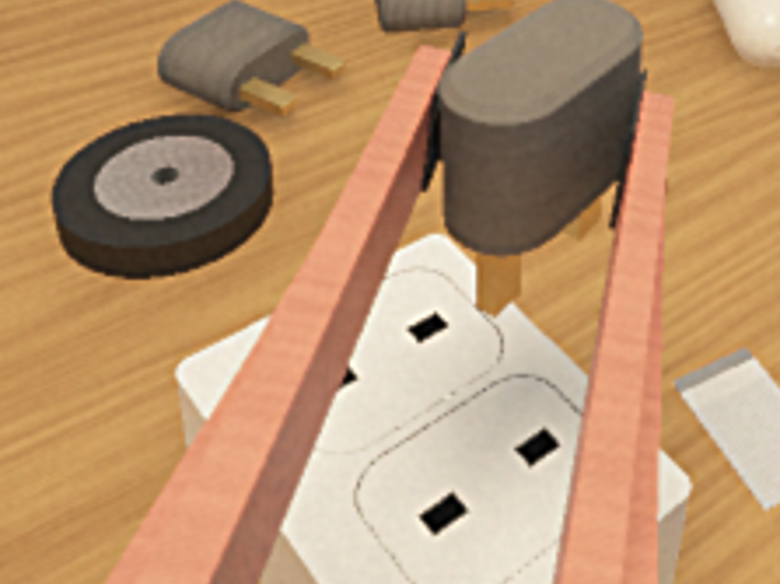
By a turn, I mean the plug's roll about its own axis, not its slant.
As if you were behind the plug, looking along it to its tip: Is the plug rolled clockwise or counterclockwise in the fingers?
clockwise
